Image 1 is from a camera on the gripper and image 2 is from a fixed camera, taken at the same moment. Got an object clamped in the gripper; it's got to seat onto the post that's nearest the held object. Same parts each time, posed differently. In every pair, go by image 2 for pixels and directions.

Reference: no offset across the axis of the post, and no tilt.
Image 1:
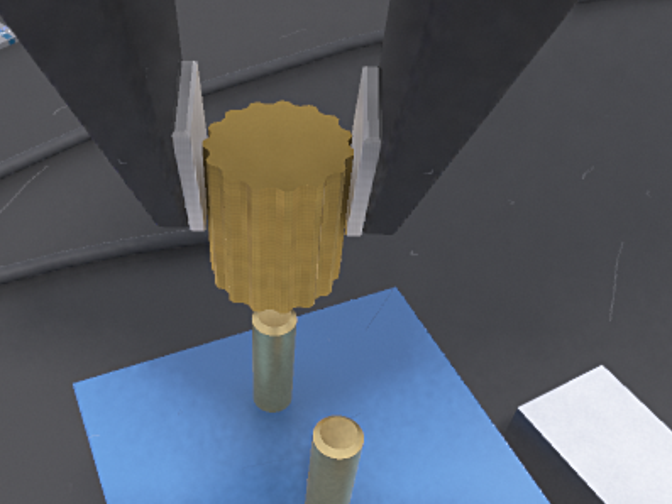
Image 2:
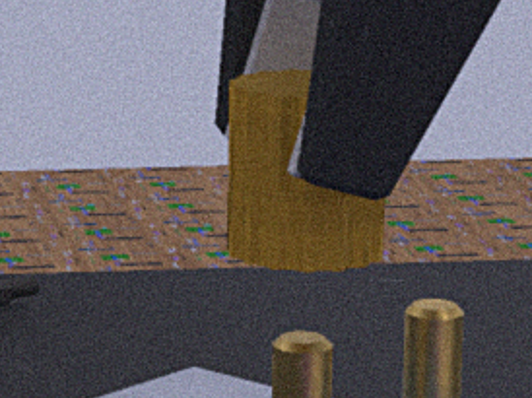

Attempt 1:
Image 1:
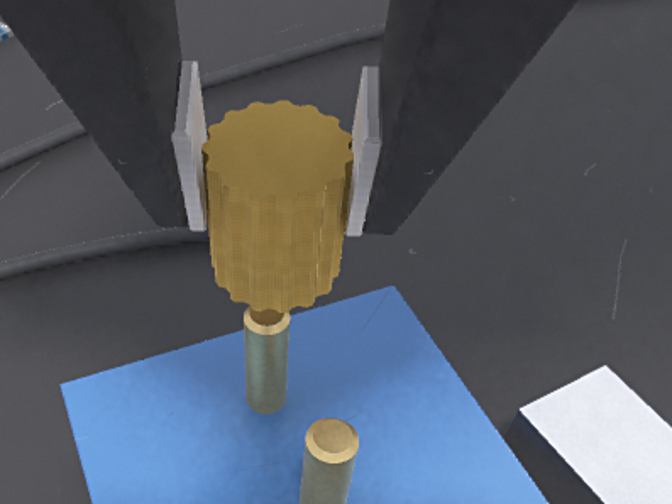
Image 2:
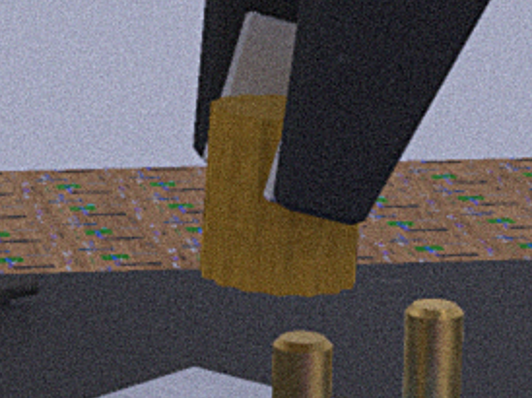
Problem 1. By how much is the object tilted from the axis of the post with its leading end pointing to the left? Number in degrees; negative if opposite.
3
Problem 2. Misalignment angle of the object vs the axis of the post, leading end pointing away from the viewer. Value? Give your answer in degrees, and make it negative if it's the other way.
-1
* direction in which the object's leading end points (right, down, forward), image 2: [-0.05, 0.98, 0.19]
